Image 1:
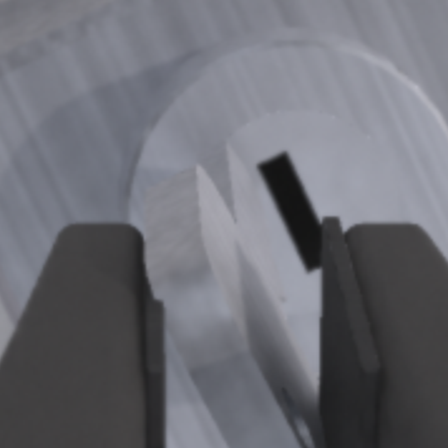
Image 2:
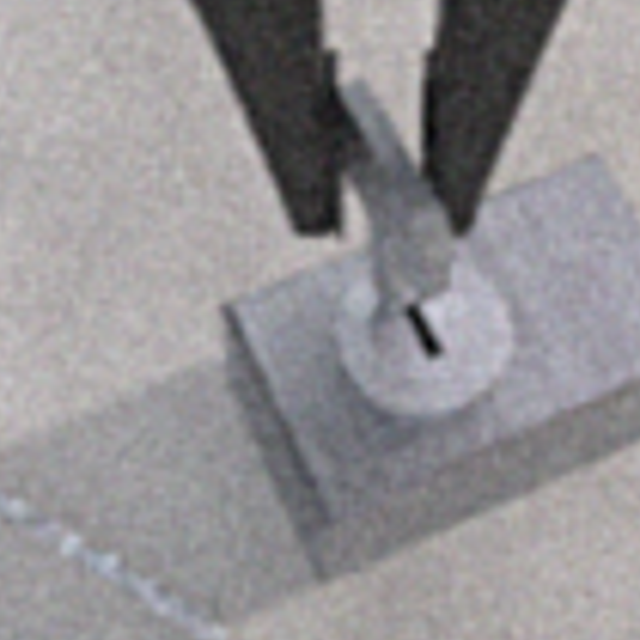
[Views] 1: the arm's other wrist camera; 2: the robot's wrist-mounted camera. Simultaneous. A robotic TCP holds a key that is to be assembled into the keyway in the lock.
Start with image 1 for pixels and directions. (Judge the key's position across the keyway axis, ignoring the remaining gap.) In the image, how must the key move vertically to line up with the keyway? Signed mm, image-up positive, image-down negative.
-2.1 mm
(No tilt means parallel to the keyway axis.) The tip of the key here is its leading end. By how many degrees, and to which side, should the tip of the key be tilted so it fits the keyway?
3° to the left
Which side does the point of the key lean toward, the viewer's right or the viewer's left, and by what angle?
The viewer's right, 3°
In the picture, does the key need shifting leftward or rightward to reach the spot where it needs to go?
It needs shifting rightward.
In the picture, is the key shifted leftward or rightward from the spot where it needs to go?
It's shifted leftward.
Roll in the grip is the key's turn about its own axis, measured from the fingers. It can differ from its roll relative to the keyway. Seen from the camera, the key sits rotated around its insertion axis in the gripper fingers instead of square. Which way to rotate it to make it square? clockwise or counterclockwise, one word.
clockwise
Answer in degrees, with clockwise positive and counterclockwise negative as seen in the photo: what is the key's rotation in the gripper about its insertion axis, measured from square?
-27°
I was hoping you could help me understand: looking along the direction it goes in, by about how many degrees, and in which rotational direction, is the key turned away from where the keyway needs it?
2° counterclockwise
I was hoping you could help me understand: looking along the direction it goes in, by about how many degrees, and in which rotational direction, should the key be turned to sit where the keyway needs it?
2° clockwise
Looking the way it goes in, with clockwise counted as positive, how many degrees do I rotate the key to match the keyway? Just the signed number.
+2
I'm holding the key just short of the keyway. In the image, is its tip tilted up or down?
Up
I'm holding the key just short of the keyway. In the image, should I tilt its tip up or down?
Down
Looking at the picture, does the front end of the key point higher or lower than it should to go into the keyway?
higher
